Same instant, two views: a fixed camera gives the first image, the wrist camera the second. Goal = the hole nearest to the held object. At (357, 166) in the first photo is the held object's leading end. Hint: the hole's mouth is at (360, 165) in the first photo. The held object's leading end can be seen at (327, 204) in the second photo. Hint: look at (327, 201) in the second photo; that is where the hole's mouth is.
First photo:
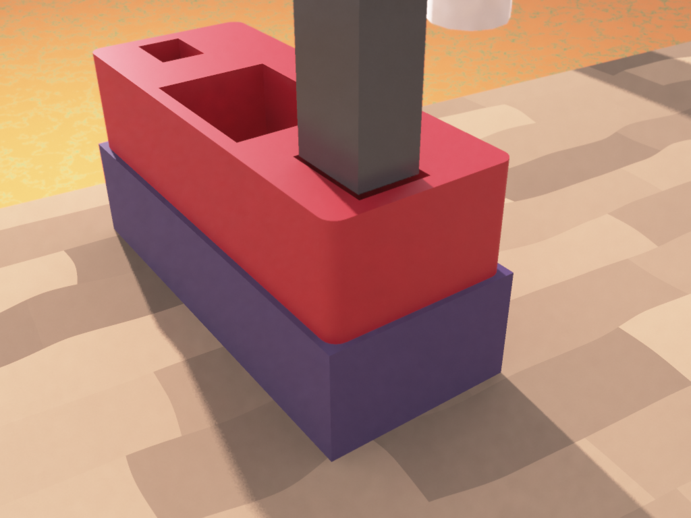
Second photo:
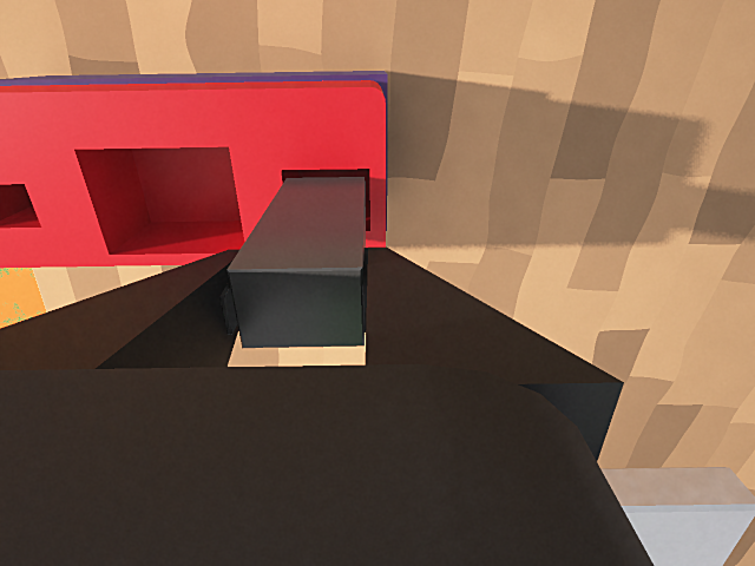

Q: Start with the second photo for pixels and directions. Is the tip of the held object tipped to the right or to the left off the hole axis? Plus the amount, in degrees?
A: 0°

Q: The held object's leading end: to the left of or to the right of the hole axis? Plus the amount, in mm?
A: 0 mm

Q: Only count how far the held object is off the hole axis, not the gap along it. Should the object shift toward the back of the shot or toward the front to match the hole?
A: Toward the front

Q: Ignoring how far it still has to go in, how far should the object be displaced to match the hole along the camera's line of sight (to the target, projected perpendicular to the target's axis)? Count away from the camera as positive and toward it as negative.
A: -1 mm

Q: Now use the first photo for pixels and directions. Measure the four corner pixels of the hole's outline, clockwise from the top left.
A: (292, 156), (360, 135), (430, 175), (359, 200)

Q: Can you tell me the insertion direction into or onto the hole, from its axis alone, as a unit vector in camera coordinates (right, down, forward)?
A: [0.00, 0.84, 0.54]

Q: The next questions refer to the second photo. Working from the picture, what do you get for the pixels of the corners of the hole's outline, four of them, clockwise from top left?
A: (281, 170), (369, 168), (370, 230), (288, 232)

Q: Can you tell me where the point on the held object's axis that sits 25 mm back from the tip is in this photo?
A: (321, 225)

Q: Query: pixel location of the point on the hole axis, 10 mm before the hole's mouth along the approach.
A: (325, 209)

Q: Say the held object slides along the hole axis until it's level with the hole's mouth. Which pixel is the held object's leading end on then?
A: (327, 203)

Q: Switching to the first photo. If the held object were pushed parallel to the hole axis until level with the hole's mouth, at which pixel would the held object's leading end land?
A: (357, 166)

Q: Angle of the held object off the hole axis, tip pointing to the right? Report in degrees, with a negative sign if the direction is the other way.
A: 0
